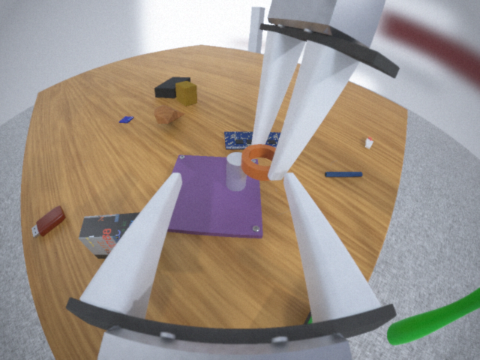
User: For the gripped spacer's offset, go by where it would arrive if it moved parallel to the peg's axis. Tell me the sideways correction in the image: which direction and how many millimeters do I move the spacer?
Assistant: Left, 21.0 mm
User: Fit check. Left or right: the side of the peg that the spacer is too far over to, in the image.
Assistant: Right
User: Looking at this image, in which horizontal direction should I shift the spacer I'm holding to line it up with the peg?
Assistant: To the left.
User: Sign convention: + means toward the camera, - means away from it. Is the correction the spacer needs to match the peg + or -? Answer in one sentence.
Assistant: The correction is -.
